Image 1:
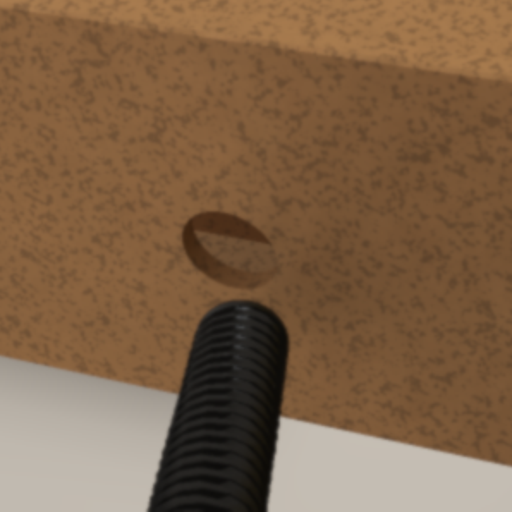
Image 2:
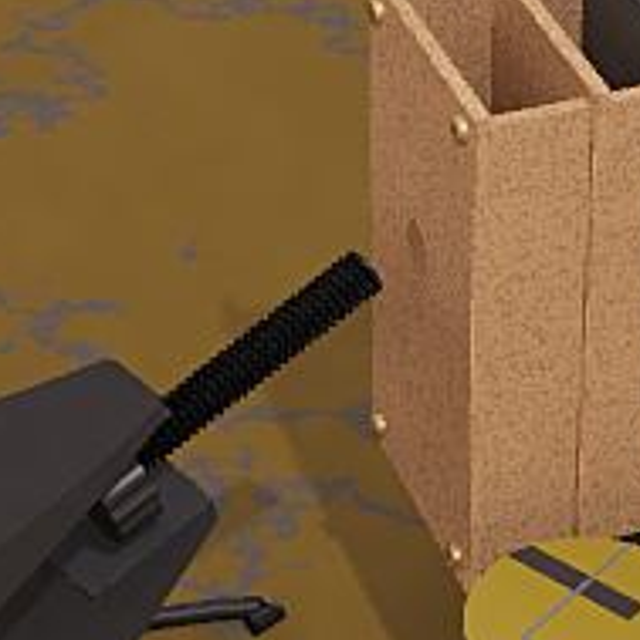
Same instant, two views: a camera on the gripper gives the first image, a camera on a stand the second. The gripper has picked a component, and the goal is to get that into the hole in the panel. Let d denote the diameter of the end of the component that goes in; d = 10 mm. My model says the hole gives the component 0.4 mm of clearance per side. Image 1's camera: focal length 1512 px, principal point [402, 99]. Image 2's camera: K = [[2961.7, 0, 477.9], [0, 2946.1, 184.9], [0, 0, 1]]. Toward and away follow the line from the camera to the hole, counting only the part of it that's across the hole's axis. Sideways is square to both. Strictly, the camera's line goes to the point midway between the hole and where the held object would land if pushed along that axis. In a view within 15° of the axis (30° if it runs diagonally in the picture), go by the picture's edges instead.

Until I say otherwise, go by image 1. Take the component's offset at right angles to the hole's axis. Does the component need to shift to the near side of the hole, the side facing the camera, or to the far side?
near
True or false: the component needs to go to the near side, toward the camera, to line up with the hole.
True
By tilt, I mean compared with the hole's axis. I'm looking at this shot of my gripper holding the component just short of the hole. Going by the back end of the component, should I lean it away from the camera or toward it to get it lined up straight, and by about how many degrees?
Away from the camera, 24°
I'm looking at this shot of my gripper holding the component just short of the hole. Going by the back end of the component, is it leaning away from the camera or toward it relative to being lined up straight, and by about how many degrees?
Toward the camera, 24°
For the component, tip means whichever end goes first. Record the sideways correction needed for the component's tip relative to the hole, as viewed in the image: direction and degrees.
Right, 8°
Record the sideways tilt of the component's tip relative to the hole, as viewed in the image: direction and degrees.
Left, 8°
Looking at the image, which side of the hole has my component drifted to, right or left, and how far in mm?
Right, 5.7 mm
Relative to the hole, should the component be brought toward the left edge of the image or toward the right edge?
It should be brought toward the left edge.
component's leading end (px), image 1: [242, 340]
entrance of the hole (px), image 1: [229, 251]
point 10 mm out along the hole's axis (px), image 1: [190, 316]
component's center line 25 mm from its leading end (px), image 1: [213, 482]
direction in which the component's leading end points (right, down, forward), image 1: [0.00, -0.34, 0.94]
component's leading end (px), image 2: [366, 269]
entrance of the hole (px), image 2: [417, 248]
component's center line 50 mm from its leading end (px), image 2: [157, 432]
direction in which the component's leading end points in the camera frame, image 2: [0.74, -0.58, 0.33]
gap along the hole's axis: 8.9 mm
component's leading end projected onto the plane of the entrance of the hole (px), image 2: [410, 260]
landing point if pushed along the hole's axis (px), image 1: [274, 281]
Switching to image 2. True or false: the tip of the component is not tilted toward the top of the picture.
False
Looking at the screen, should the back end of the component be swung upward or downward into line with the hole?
upward
